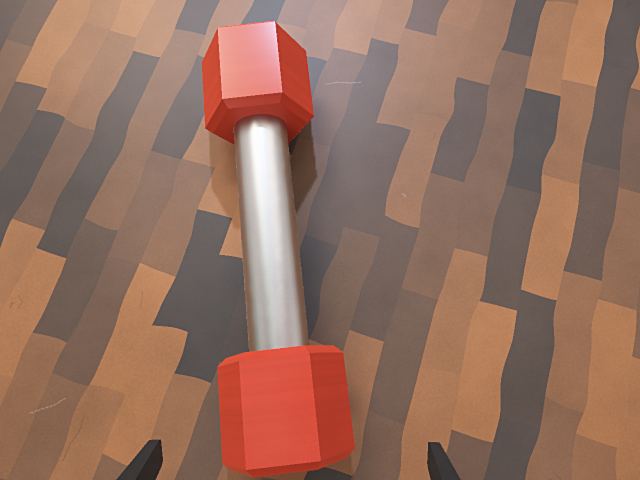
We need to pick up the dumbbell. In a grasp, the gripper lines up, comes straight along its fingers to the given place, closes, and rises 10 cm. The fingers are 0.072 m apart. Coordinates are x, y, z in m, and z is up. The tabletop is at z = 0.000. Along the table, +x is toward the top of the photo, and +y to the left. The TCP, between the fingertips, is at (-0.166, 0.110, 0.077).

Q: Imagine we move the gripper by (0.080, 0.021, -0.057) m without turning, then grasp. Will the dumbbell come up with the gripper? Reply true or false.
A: true
